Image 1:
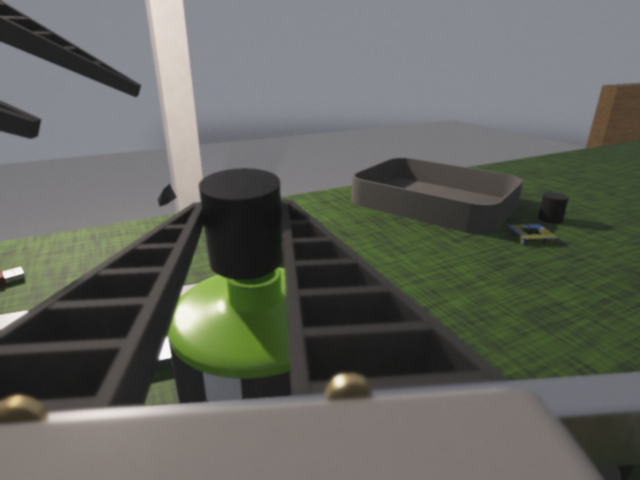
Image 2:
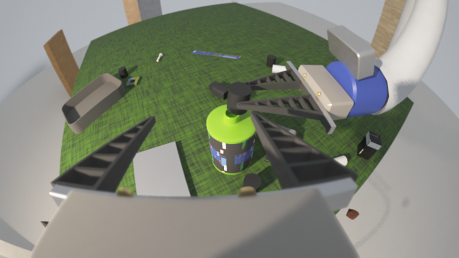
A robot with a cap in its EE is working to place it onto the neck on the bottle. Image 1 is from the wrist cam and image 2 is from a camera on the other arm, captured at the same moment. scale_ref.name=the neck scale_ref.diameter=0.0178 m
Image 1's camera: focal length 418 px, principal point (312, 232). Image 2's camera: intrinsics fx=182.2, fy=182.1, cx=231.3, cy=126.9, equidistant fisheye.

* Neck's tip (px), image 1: (253, 273)
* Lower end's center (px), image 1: (246, 259)
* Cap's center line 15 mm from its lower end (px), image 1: (242, 215)
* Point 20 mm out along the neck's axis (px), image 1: (249, 216)
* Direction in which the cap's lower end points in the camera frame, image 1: [0.00, 0.87, 0.49]
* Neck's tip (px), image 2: (232, 112)
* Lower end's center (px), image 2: (237, 107)
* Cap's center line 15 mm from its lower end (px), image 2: (238, 96)
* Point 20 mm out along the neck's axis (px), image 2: (232, 98)
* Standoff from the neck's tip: 8.0 mm
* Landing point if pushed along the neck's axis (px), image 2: (237, 113)
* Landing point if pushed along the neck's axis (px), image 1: (248, 281)
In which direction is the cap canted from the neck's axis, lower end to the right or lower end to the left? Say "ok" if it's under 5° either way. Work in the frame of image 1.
ok
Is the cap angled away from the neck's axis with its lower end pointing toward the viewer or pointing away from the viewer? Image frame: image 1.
Away
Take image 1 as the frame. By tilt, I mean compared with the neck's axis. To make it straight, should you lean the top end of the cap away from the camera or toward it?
away
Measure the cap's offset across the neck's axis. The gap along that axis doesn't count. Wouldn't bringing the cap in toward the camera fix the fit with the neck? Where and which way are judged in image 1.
No
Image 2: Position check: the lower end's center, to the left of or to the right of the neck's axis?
Right
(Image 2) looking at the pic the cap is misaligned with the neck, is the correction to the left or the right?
to the left
